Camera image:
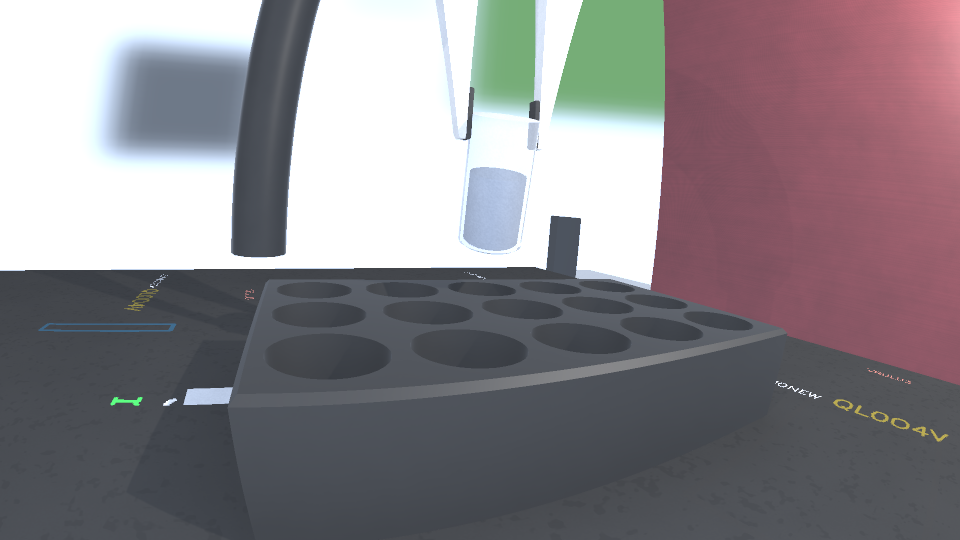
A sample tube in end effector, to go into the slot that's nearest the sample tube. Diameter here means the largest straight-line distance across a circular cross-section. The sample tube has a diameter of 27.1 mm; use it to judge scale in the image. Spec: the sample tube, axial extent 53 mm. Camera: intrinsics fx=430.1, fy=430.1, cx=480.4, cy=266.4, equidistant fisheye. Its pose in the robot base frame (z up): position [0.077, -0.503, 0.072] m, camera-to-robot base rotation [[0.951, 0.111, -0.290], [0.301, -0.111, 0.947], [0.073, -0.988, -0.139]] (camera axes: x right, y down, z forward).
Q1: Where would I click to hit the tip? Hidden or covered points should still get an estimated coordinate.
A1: (489, 242)
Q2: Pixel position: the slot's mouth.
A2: (482, 288)
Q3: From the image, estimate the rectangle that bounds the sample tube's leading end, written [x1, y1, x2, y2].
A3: [461, 232, 517, 254]
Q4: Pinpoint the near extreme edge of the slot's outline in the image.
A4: (481, 295)
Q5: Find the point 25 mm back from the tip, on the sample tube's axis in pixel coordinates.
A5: (496, 186)
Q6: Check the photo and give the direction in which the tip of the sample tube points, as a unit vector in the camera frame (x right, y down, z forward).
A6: [-0.11, 0.90, 0.42]
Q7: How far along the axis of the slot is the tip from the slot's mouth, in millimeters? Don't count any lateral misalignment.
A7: 20 mm
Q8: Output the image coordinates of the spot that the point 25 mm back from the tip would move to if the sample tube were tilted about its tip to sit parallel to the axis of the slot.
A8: (493, 184)
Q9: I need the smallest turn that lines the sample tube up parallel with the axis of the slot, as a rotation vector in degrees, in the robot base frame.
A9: [-15, -7, 0]
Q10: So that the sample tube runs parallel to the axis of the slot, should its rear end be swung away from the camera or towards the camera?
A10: Away
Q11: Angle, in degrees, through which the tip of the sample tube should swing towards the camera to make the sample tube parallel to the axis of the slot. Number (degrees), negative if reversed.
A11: +17.0
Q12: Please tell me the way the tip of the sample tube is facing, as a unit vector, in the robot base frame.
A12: [-0.13, 0.27, -0.96]
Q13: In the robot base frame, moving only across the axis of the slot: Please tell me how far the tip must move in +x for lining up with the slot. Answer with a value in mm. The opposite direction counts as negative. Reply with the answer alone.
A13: -1
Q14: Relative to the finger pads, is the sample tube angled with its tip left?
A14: No
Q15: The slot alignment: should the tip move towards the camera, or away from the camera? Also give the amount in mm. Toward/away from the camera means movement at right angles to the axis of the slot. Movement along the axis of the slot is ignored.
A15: Can't tell exactly from this view: probably between 10 mm towards and 0 mm. A closer look or another angle would help.
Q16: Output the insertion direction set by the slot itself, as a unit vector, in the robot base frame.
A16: [0.00, 0.00, -1.00]
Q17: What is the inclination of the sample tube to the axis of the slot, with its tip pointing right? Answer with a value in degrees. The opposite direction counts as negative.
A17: -2.8
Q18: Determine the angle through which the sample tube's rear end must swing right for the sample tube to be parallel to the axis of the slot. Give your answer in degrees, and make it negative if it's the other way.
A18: -2.8
